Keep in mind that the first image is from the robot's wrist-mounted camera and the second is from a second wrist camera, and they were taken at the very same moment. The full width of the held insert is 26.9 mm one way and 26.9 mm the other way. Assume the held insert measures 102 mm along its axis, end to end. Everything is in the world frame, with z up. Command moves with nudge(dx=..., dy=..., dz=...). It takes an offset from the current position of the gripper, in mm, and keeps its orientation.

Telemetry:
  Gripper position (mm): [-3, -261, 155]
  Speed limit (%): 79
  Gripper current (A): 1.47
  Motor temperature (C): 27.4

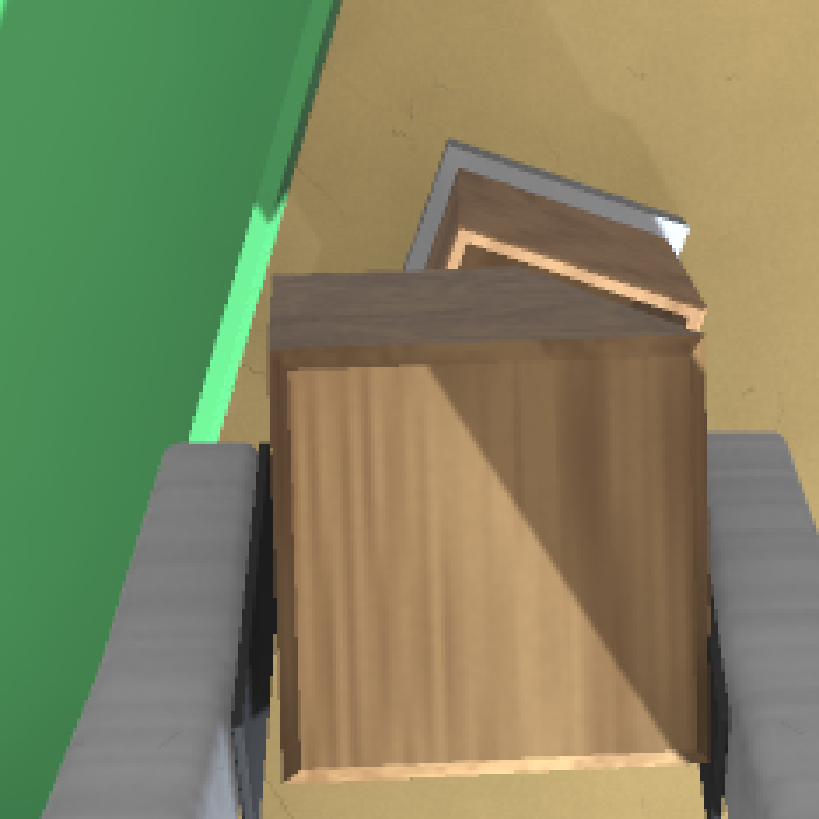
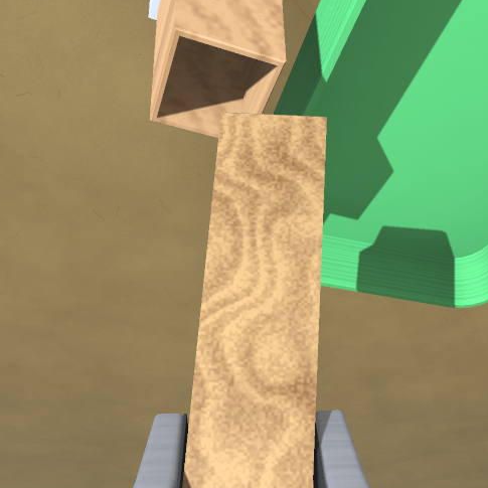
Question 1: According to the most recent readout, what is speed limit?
79%

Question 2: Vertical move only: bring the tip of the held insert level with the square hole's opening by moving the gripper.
nudge(dx=0, dy=0, dz=-17)

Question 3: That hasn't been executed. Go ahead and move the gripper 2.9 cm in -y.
nudge(dx=0, dy=-29, dz=0)
